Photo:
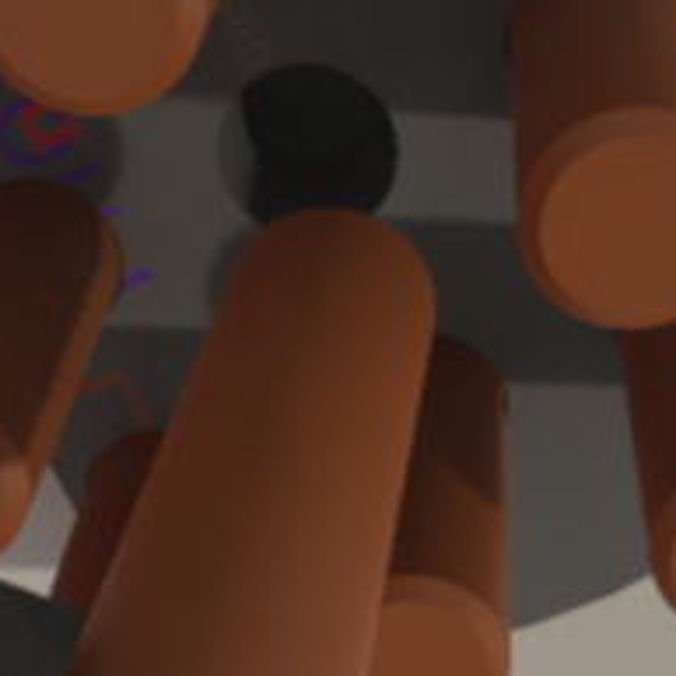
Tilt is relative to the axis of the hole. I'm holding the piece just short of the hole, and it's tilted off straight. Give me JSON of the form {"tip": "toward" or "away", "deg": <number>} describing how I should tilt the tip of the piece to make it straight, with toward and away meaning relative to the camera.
{"tip": "away", "deg": 2}
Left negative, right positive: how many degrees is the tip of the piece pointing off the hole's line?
3°
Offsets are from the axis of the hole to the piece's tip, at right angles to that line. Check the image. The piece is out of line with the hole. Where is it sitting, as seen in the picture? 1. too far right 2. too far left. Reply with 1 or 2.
1
